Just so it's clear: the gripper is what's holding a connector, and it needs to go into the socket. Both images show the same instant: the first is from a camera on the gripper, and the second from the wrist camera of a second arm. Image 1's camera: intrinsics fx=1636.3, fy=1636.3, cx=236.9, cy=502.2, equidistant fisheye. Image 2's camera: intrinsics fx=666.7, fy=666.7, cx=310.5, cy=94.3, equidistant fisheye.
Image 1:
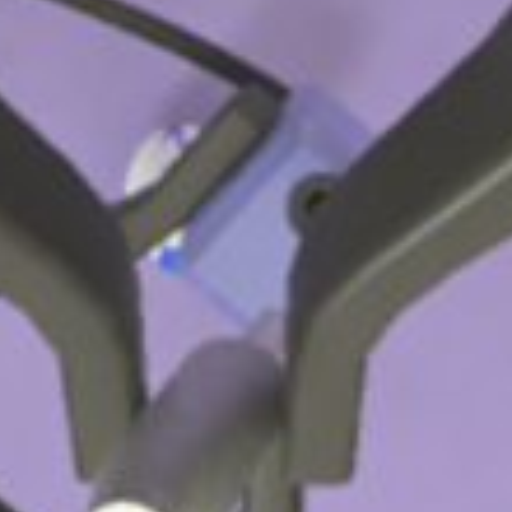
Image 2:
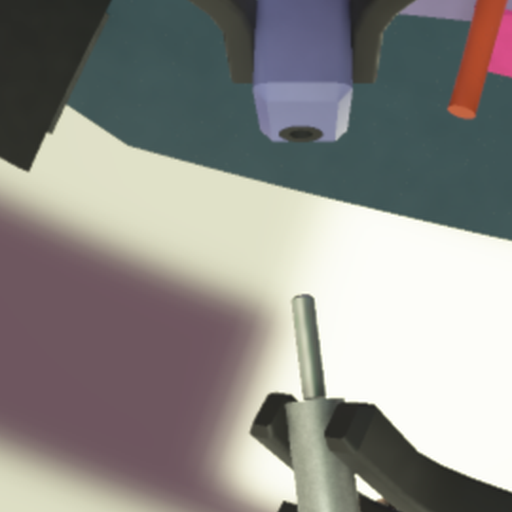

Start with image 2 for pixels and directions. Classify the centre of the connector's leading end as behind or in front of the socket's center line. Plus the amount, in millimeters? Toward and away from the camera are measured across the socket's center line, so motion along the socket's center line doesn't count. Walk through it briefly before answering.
Image 2: tip at [302, 296], socket at [300, 134]
Image 1: tip at [277, 325], socket at [324, 209]
Let g be the gap along the axis, d the offset away from image 2's camera, and s the offset to the right in image 2
s ≈ 0.4 mm
In image 2 it looks 27.4 mm out along the axis: 0.93 g + 0.36 d = 27.4
In image 1 it looks 11.1 mm out along the axis: 0.25 g - 0.78 d - 0.57 s = 11.1
Solving: g = 31.2 mm, d = -4.5 mm
So: In front, 4.5 mm
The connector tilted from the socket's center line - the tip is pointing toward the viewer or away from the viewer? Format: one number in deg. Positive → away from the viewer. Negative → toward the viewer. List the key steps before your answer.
If it were straight, the connector would be seen about 83° from end-on
It's seen about 77° from end-on
Its tail end leans 83 - 77 = 6° toward the viewer, so its tip points away from the viewer
So: 6
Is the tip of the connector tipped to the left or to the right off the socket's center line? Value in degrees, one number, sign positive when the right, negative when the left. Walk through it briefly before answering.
Tip at [302, 296]
30 mm back along its center line: [324, 472]
If it were straight, that would be at [302, 472]
The difference has a component of 21.8 px to the right
At about 6.25 px/mm, that's 21.8 / 6.25 = 3.5 mm
Its tail end leans asin(3.5 / 30) = 7° that way, so its tip points to the left
So: -7
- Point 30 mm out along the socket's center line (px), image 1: [315, 290]
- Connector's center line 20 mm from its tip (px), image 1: [227, 401]
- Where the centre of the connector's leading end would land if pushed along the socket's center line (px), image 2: [303, 125]
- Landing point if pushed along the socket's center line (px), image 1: [293, 236]
